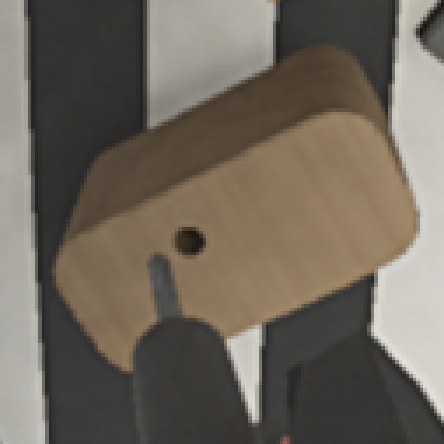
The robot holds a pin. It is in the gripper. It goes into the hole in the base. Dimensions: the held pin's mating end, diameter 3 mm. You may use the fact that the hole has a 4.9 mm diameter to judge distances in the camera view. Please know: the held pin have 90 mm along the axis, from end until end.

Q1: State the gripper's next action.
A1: Swing the pin's rear end 8 degrees left and 8 degrees to the far side, pivoting on its leading end. Move the pin 0.004 m right and 0.004 m to the far side. Then guide it straight in.

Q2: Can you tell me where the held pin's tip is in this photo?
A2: [156, 253]

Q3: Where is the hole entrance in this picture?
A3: [189, 241]

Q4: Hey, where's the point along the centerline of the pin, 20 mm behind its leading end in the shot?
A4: [169, 309]

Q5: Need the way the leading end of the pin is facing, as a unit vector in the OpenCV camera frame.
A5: [-0.14, -0.25, 0.96]

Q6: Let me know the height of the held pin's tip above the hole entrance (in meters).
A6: 0.014

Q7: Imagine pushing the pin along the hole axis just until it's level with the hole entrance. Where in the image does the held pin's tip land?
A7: [164, 211]

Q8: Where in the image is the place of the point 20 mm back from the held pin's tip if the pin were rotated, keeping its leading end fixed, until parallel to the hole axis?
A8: [142, 329]
